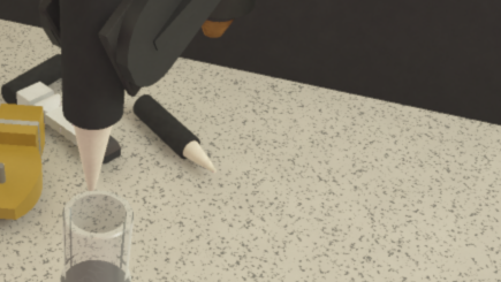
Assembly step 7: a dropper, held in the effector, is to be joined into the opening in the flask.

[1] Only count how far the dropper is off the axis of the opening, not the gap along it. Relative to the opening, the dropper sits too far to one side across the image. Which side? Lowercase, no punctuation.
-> left
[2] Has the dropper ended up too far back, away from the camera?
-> Yes
